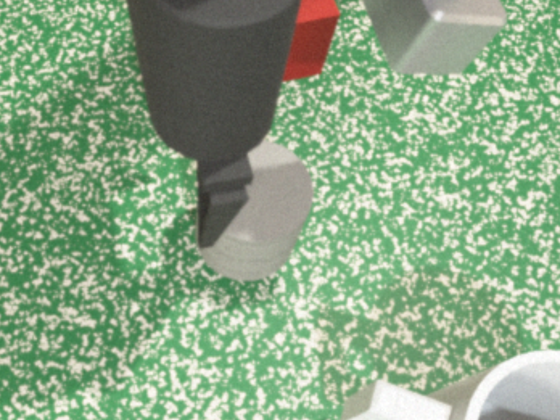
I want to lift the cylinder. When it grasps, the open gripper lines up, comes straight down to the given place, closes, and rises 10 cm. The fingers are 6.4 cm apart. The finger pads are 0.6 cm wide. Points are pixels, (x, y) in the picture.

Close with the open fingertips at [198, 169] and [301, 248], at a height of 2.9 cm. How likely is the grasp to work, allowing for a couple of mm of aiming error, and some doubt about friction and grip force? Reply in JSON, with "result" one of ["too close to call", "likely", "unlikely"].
{"result": "likely"}
